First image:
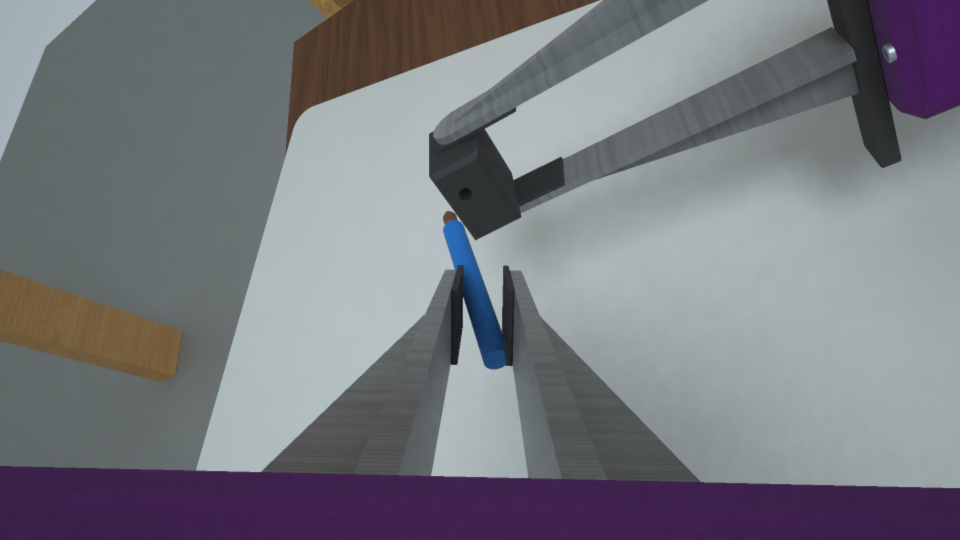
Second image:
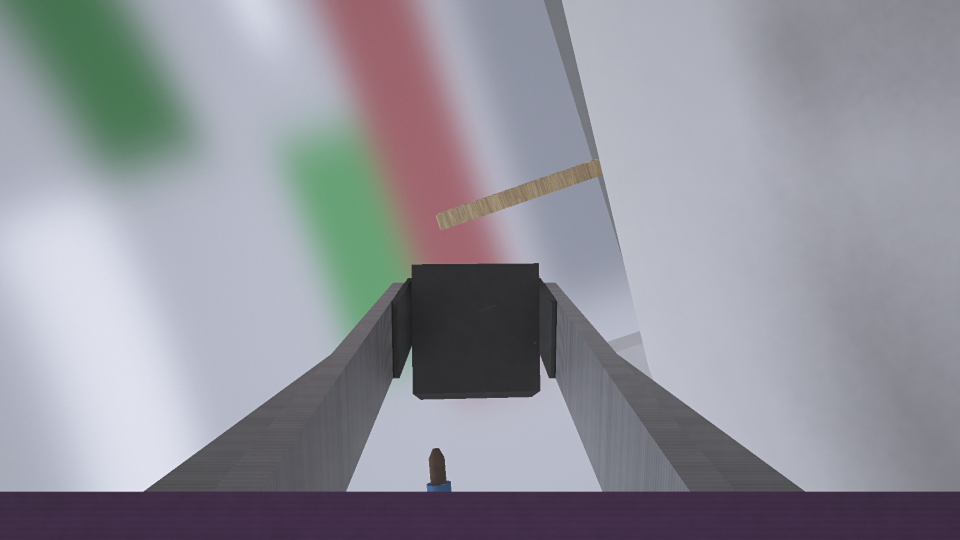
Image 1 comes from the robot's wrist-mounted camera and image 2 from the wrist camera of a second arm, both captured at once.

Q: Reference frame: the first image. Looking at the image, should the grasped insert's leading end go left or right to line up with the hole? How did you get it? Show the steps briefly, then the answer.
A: Tip at (448, 213), hole at (465, 194)
Gap along the axis ≈ 15.4 mm
Pushed straight in, it lands at (446, 186)
Its miss has a component of 18.1 px left
Scale that way ≈ 3.11 px/mm
Offset = 18.1 / 3.11 = 5.8 mm
Answer: Right

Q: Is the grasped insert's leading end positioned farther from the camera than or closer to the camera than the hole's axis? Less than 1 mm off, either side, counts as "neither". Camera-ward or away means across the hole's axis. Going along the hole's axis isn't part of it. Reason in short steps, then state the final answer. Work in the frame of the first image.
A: The first image: tip at (448, 213), hole at (465, 194)
The second image: tip at (435, 448), hole at (458, 390)
Let g be the gap along the axis, d the offset away from the first image's camera, and s the offset to the right in the first image
s ≈ -5.8 mm
In the first image it looks 5.1 mm out along the axis: 0.53 g + 0.85 d + 0.02 s = 5.1
In the second image it looks 14.4 mm out along the axis: 0.98 g - 0.1 d + 0.17 s = 14.4
Solving: g = 15.3 mm, d = -3.4 mm
Answer: Closer
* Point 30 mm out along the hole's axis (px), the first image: (470, 250)
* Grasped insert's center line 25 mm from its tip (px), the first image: (465, 263)
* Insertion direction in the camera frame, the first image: [-0.06, -0.63, 0.77]
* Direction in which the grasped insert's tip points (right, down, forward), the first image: [-0.22, -0.61, 0.76]
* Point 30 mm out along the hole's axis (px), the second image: (459, 510)
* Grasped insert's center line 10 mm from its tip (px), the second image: (439, 488)
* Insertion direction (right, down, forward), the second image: [-0.01, -1.00, 0.00]
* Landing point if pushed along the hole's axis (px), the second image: (435, 388)
